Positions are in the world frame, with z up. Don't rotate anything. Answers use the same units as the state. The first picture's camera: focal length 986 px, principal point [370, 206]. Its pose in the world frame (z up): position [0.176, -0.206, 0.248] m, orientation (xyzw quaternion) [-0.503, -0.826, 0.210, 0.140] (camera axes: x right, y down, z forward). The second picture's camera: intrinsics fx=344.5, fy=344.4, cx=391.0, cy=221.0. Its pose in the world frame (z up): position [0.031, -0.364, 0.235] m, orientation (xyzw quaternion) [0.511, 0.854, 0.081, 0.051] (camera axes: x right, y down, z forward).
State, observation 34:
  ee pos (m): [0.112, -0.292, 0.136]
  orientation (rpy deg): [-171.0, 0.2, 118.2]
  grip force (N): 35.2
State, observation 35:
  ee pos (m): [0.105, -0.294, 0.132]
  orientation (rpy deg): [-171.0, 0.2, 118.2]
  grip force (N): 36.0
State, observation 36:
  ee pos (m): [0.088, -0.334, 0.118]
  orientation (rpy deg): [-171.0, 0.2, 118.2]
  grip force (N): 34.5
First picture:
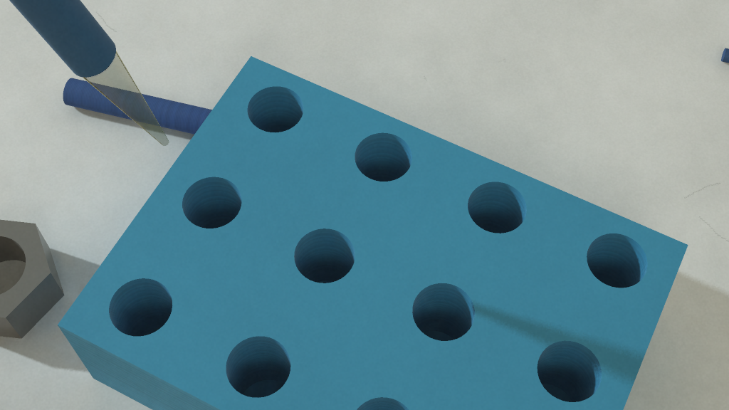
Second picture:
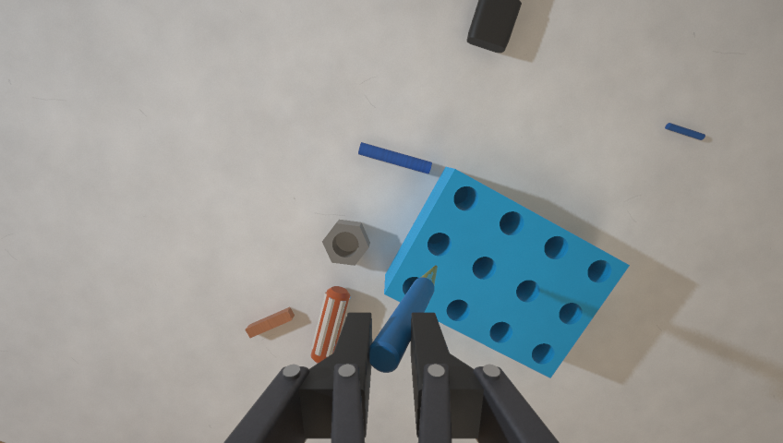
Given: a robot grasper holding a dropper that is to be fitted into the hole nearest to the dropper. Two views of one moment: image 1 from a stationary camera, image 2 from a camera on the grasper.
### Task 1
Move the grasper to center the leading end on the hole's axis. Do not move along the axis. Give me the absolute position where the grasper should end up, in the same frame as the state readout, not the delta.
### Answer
[0.081, -0.330, 0.118]

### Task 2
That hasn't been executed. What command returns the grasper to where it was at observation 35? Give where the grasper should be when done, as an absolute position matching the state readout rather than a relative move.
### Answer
[0.105, -0.294, 0.132]

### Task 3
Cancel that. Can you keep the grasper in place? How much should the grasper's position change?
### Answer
[0.000, 0.000, 0.000]
